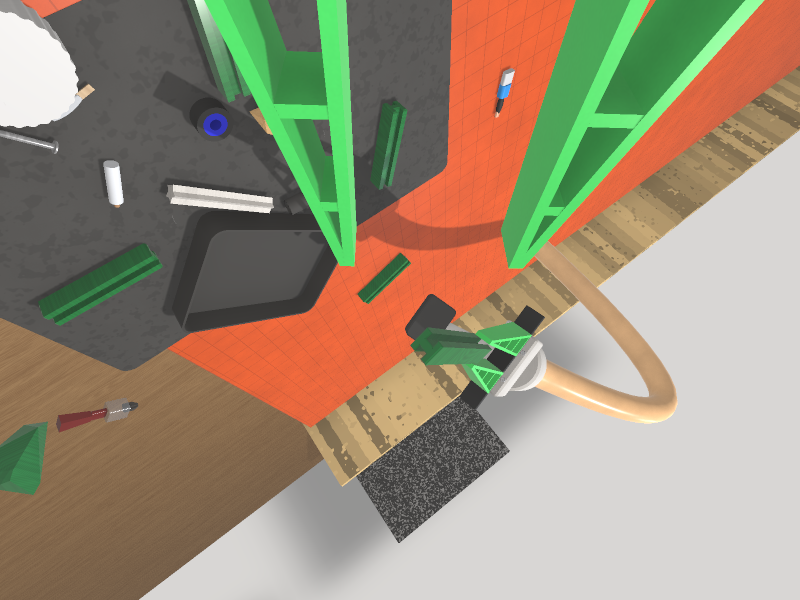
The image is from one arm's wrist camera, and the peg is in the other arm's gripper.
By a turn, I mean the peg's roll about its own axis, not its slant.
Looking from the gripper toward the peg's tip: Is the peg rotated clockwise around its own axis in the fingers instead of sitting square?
no
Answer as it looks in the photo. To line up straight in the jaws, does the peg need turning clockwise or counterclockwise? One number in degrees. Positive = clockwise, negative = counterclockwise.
-12
